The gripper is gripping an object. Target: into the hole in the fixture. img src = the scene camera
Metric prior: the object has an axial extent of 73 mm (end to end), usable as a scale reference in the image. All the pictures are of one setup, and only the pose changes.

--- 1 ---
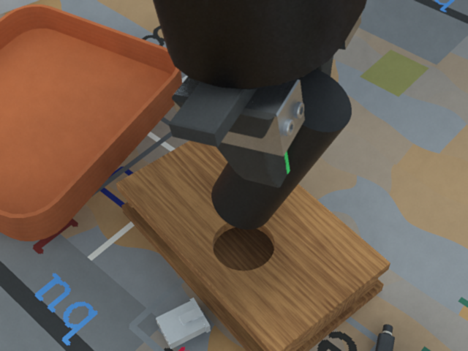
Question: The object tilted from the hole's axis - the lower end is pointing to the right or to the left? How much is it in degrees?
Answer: left, 21 deg

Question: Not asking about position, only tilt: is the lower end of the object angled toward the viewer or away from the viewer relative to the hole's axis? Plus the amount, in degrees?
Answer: away, 7 deg

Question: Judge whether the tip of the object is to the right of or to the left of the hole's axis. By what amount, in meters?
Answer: 0.000 m

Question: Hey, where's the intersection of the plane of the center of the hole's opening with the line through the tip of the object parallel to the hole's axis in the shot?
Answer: (242, 243)

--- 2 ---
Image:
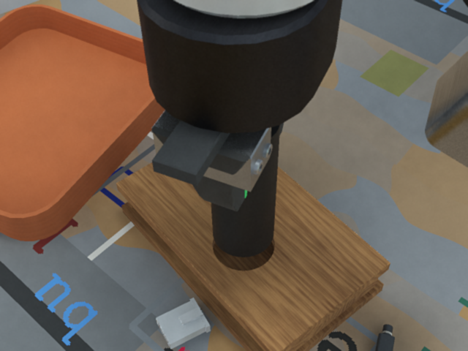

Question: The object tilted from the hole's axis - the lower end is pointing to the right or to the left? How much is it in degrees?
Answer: 0 deg

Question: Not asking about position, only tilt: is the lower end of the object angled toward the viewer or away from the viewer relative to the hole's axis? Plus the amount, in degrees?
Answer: 0 deg

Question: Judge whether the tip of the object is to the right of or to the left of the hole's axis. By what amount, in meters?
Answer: 0.000 m

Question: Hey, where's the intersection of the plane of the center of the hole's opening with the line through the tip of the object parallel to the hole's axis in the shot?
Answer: (243, 243)

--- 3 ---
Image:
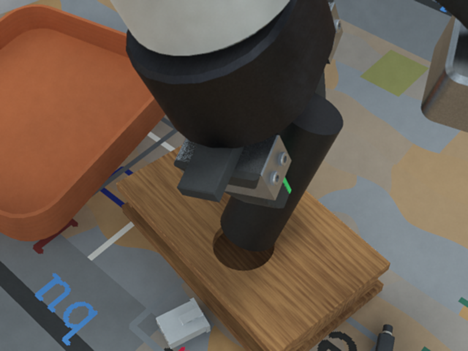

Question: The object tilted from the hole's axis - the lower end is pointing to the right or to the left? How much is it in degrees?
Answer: left, 20 deg

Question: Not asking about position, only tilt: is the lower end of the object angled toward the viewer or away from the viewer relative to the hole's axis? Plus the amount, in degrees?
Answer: toward, 7 deg

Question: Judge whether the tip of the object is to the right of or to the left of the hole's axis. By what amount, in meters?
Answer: right, 0.002 m

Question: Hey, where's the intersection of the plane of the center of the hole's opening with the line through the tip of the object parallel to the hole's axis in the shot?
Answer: (248, 235)

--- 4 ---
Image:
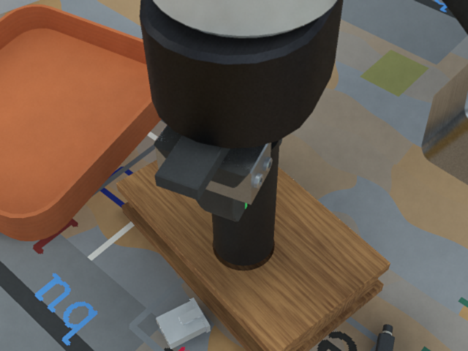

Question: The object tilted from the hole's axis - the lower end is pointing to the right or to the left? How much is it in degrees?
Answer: 0 deg

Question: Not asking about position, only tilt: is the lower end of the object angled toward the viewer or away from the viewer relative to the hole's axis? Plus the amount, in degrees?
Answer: 0 deg

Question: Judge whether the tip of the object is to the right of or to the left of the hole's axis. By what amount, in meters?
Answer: 0.000 m

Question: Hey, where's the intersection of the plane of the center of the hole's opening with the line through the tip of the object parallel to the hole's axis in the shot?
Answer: (243, 244)

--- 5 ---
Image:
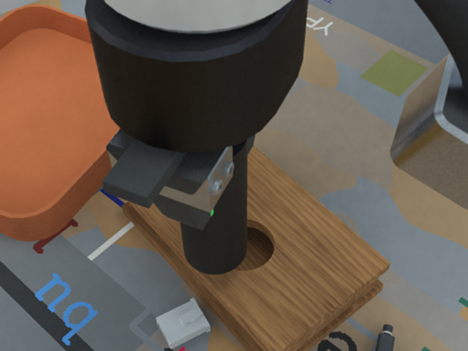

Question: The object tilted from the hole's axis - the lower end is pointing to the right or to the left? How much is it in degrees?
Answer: 0 deg

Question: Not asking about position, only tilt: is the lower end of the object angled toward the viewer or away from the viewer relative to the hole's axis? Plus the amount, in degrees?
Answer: 0 deg

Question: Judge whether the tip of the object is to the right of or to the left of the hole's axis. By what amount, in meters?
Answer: left, 0.013 m

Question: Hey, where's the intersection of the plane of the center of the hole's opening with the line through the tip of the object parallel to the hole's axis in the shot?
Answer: (216, 263)

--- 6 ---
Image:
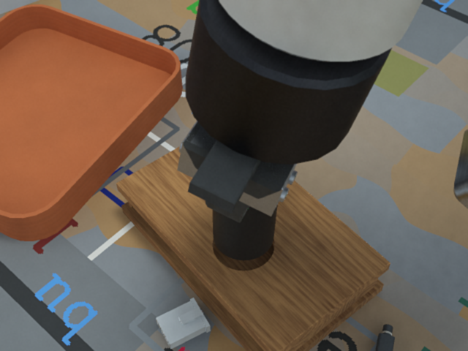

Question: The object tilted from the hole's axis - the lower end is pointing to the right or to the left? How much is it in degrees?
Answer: left, 1 deg

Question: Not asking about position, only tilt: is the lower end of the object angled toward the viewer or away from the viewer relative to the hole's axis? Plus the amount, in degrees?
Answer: away, 3 deg

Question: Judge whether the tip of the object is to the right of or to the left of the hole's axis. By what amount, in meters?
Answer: 0.000 m

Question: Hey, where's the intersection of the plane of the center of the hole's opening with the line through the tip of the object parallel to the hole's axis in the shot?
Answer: (243, 244)

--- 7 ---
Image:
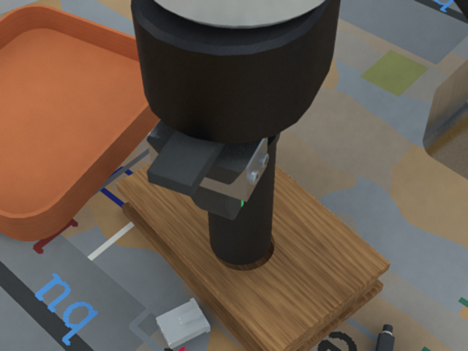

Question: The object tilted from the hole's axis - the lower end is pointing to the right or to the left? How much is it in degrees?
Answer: 0 deg

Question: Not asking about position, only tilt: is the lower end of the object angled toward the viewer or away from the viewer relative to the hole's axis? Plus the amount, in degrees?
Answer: 0 deg

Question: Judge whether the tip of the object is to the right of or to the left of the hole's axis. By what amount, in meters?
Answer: left, 0.001 m

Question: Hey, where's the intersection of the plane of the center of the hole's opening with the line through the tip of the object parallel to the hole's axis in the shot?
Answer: (240, 250)

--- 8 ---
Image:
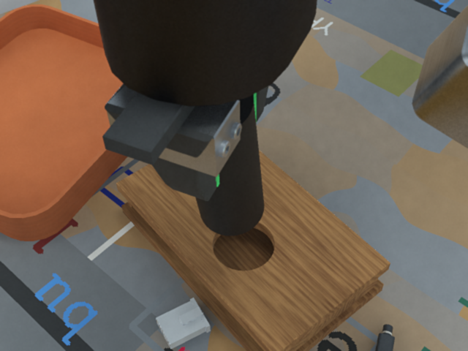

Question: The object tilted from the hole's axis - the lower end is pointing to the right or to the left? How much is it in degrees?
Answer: right, 4 deg

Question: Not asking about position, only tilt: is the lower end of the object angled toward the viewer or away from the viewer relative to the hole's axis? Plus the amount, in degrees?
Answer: away, 8 deg

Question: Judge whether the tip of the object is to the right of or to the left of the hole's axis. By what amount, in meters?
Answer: left, 0.005 m

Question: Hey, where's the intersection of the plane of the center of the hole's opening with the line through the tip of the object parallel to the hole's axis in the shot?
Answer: (232, 247)
